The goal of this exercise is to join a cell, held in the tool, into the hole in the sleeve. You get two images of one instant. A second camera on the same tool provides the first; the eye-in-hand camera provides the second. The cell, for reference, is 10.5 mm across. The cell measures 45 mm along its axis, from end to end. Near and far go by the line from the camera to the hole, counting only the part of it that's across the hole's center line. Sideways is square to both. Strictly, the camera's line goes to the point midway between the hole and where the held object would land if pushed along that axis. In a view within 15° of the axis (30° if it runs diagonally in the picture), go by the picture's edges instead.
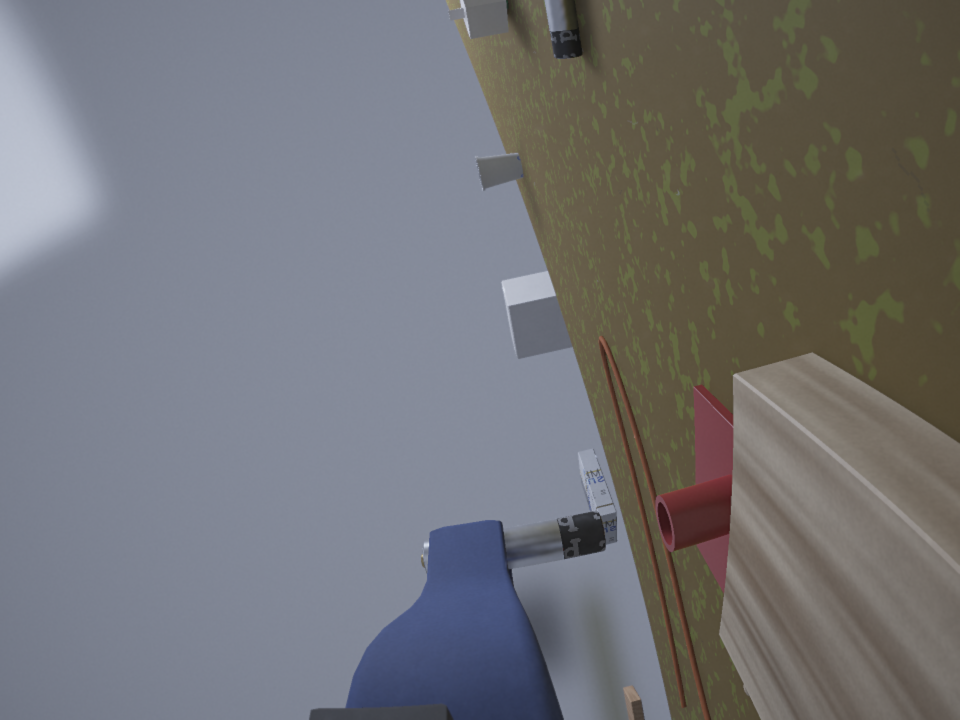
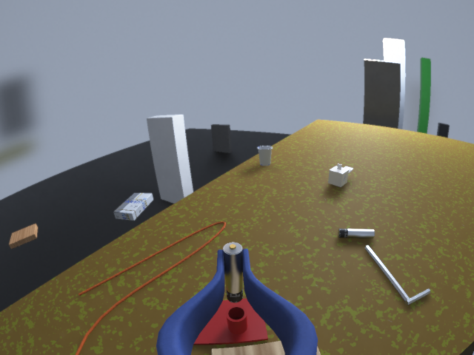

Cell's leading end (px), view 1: (601, 530)
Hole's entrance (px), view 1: (664, 523)
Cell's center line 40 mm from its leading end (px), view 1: (442, 558)
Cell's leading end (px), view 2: (234, 297)
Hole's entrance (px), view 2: (236, 313)
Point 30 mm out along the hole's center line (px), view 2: (233, 287)
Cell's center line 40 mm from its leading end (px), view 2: (232, 253)
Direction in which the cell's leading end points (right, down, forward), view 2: [0.02, 0.93, 0.38]
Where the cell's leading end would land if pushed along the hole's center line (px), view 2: (236, 309)
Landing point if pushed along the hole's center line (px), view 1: (660, 515)
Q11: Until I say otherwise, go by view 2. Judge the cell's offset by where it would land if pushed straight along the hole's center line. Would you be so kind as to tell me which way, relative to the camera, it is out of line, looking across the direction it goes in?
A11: Away from the camera
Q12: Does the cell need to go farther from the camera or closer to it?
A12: Closer to the camera, by 3 mm.
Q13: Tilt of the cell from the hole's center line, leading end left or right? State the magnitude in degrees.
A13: Left, 2°
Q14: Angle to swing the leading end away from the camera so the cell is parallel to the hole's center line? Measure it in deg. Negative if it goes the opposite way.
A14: 0
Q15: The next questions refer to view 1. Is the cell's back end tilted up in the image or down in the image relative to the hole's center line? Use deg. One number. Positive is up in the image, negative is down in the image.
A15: 2
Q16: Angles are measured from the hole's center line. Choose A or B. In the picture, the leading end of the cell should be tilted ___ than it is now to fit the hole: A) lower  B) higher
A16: B
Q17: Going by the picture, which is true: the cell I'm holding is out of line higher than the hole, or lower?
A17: higher
